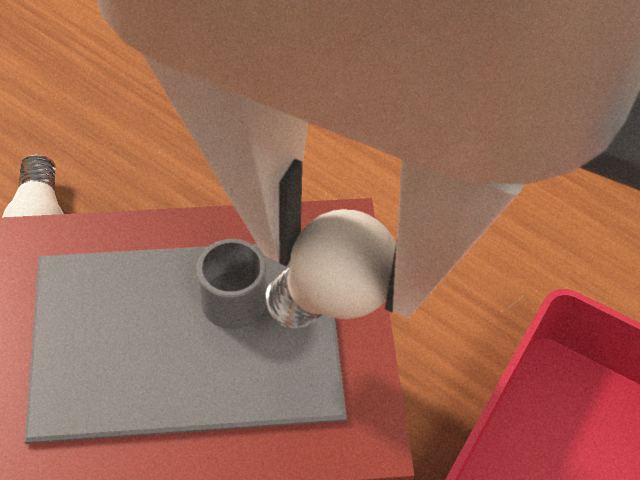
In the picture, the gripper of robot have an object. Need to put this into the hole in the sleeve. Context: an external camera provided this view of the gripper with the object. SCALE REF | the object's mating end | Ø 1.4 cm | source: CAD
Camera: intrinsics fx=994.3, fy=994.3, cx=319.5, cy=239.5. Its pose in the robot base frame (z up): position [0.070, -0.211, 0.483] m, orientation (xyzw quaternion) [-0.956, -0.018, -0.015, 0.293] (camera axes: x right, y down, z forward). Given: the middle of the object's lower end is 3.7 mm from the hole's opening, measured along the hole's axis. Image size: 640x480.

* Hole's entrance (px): (231, 266)
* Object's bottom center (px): (290, 301)
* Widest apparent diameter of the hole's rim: 58 px
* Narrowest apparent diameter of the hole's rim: 49 px
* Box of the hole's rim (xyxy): [202, 242, 260, 291]
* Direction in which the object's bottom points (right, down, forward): [-0.43, 0.33, 0.84]
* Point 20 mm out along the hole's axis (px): (228, 220)
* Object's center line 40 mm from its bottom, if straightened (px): (293, 203)
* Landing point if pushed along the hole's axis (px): (290, 309)
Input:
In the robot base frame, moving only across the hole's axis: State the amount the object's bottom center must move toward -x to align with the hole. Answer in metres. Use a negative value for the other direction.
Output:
0.0153
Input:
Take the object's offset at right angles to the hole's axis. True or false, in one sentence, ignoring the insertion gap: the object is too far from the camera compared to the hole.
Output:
False, it is not too far from the camera.
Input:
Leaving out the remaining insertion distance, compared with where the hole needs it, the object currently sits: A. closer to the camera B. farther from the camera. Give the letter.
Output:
A
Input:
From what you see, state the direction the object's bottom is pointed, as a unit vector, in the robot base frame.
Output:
[-0.40, 0.19, -0.90]
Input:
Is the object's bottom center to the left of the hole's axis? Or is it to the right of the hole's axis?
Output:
Right
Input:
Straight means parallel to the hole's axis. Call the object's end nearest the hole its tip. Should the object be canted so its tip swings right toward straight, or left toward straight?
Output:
Right
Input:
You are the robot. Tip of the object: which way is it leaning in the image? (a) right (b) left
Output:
b
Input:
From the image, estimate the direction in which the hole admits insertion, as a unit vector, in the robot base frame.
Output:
[0.00, 0.00, -1.00]
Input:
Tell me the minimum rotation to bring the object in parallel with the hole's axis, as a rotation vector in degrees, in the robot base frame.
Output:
[-11, -24, 0]
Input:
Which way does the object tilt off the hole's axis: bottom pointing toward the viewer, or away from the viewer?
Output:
Away
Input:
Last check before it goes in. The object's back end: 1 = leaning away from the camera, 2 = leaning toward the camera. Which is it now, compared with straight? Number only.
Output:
2
